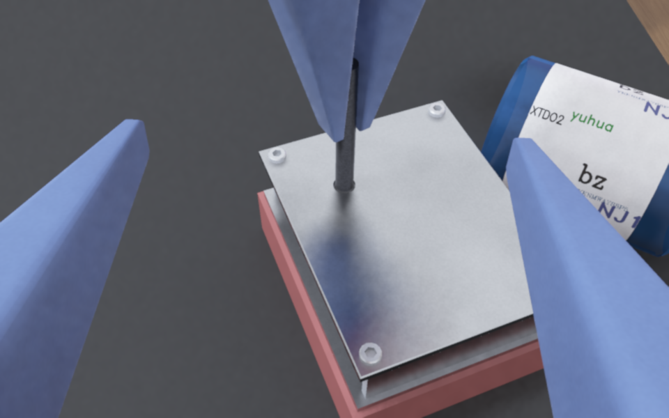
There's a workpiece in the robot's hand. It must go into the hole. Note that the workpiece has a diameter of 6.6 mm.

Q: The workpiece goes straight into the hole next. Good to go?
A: Yes. It's lined up and straight, so guide it straight in.

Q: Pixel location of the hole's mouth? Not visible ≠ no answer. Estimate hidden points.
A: (344, 184)

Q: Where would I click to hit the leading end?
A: (344, 184)

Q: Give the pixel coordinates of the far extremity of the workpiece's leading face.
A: (344, 177)

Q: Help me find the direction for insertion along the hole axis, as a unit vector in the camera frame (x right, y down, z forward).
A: [-0.01, 0.62, 0.79]

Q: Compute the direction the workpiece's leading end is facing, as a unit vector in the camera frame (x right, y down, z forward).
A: [-0.01, 0.62, 0.79]

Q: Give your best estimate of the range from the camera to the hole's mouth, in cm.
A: 23.2 cm

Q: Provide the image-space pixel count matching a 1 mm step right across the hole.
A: 2.8

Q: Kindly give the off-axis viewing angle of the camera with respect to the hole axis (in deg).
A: 40°

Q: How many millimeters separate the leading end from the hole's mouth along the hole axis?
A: 0 mm

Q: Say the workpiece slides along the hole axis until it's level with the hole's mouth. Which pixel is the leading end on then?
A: (344, 184)
